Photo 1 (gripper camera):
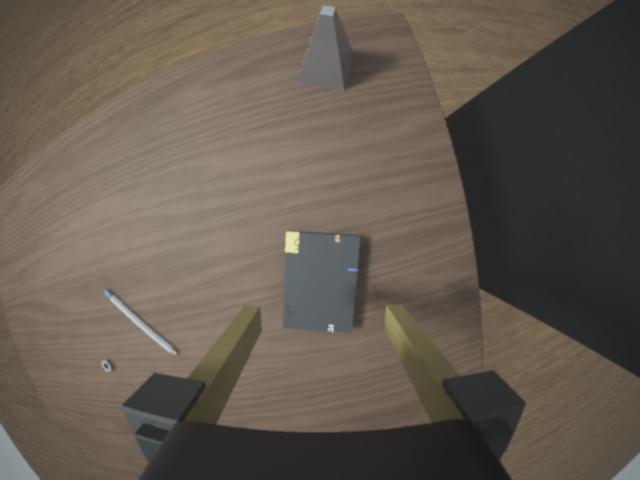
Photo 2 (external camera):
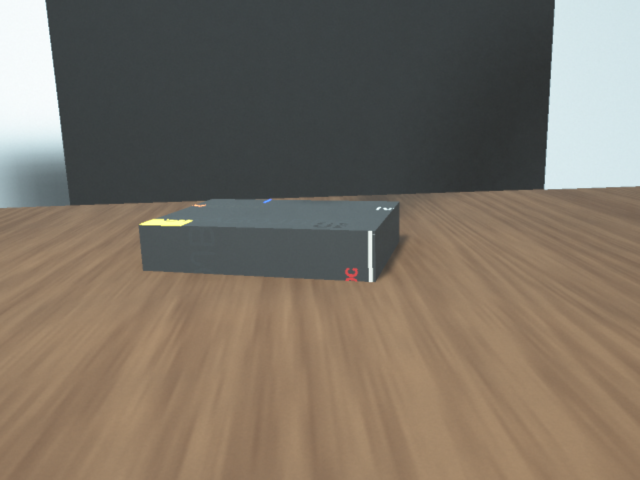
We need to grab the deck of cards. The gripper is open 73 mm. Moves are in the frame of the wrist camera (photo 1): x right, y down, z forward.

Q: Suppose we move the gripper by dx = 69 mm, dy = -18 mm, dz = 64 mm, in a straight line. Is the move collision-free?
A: Yes
